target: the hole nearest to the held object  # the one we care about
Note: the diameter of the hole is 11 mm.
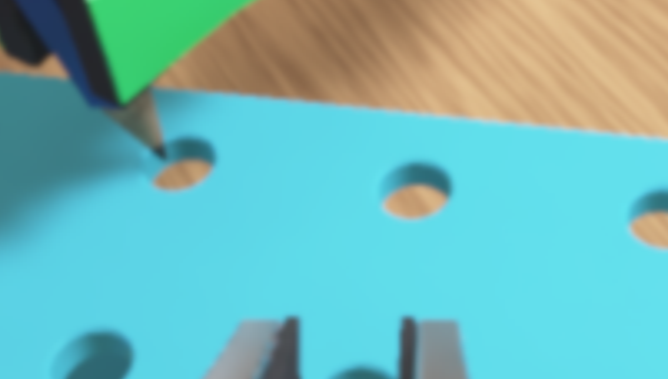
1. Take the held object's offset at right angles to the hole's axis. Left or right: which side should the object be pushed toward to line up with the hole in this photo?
right
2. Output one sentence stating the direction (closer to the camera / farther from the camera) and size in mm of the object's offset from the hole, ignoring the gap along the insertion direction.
The object is 1.3 mm farther from the camera.
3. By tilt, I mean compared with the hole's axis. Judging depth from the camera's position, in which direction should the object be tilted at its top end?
Away from the camera's position
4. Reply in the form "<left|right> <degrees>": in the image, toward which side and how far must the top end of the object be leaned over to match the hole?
right 8.8
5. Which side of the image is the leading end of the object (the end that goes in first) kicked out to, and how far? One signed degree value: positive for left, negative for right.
-8.8°
